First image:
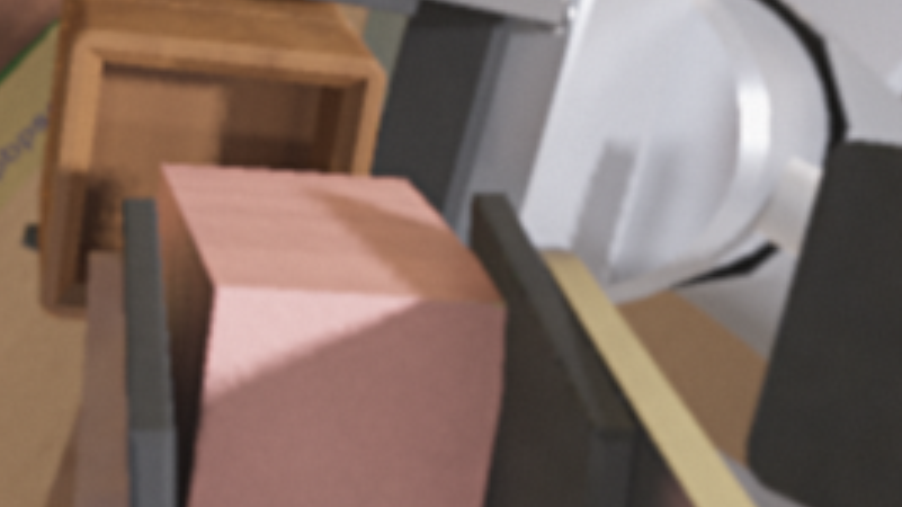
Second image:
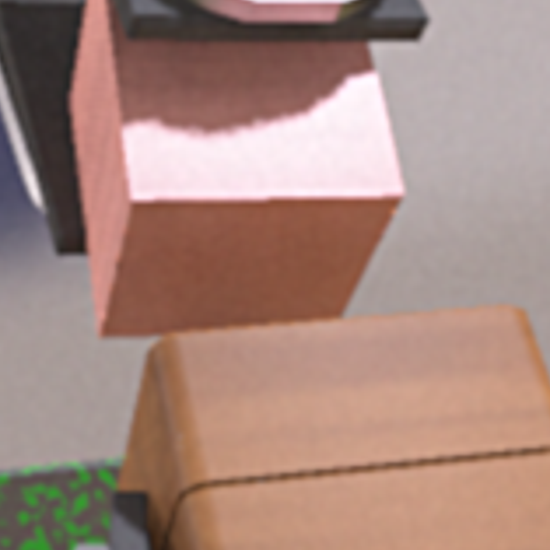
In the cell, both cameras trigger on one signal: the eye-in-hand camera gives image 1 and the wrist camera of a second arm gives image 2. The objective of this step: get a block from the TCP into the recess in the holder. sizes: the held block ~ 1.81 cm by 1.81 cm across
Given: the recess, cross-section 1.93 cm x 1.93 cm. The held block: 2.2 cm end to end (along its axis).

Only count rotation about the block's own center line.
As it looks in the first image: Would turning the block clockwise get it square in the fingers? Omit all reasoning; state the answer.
no
